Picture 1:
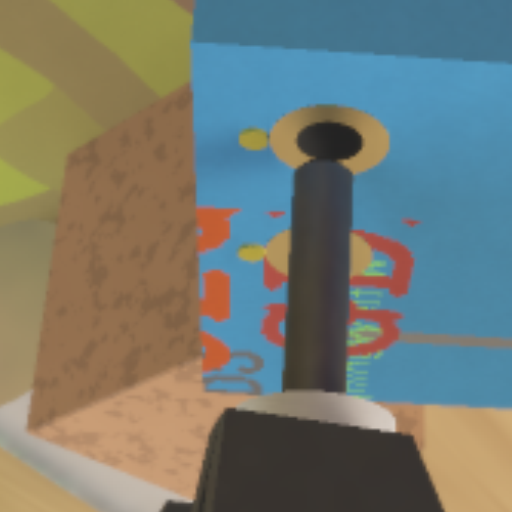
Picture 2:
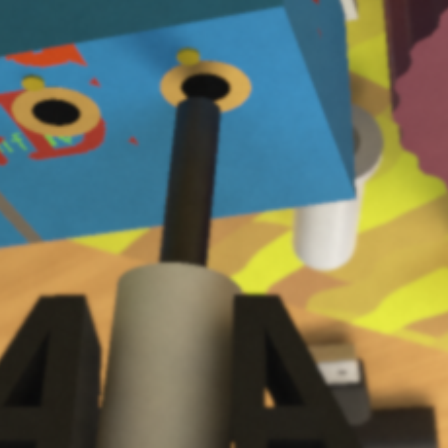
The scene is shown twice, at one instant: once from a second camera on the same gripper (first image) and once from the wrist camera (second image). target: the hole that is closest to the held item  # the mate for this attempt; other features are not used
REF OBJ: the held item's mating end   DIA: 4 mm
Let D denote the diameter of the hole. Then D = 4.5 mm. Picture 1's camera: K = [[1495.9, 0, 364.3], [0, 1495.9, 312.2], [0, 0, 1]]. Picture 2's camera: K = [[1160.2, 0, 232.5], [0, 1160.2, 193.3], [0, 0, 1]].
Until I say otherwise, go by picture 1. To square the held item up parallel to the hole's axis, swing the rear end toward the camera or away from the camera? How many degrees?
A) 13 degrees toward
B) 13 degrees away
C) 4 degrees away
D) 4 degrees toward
D
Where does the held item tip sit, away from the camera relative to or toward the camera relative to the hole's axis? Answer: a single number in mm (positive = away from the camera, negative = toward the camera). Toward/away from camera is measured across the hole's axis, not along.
0.4
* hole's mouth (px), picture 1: x=329, y=141
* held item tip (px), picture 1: x=323, y=168
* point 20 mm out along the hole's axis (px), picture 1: x=318, y=411
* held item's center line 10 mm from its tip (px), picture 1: x=317, y=304
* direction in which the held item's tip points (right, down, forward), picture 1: [0.03, -0.90, 0.43]
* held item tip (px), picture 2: x=199, y=104
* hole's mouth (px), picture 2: x=205, y=87
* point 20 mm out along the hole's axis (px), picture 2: x=202, y=290
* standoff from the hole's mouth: 1.9 mm
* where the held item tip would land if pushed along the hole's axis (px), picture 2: x=199, y=86
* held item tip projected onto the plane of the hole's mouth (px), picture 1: x=324, y=145
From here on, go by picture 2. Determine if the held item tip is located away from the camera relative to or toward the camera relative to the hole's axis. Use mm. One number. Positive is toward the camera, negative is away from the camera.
0.2
